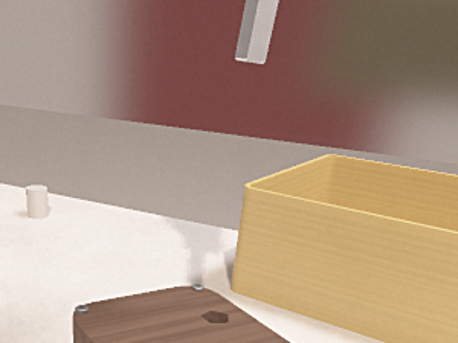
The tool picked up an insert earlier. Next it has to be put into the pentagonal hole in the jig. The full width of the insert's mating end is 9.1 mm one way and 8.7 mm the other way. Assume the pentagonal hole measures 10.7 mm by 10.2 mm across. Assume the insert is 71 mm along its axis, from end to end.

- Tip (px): [250, 62]
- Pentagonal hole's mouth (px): [215, 317]
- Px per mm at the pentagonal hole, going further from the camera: 1.2
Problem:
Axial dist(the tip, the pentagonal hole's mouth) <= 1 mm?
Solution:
No
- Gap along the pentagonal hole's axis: 82.7 mm
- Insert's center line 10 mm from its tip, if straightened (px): [256, 21]
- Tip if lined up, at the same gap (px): [248, 62]
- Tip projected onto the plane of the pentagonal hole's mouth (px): [217, 316]
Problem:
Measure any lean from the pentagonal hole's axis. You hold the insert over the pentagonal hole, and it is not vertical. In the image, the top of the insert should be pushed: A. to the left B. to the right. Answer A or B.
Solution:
A
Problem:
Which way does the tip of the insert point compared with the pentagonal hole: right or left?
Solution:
Left
